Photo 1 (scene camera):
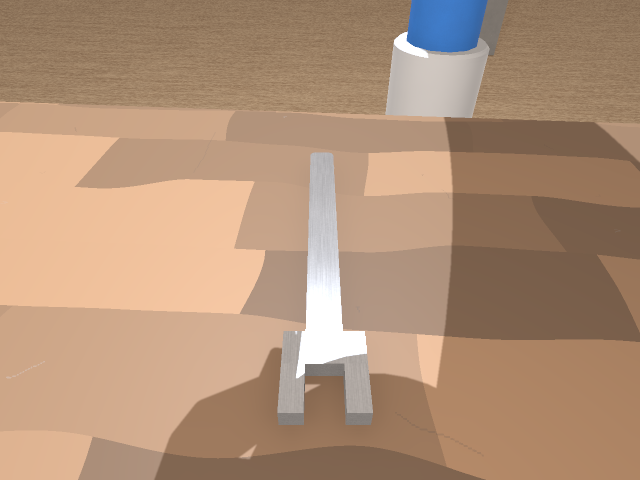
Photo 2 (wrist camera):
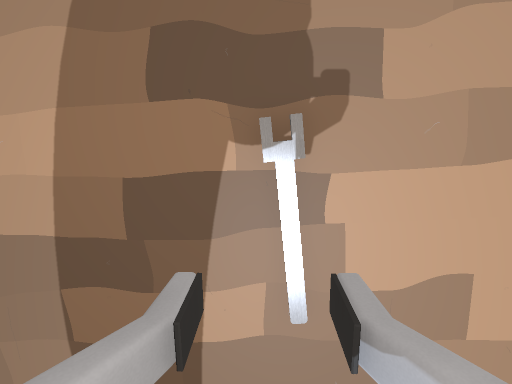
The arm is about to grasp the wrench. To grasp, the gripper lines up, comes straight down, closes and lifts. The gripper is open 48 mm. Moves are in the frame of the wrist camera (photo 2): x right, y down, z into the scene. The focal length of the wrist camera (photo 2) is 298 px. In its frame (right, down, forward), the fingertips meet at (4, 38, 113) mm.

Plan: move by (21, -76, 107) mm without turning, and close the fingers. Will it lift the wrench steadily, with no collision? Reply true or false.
true

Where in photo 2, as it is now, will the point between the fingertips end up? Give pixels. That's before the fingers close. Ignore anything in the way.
(289, 139)
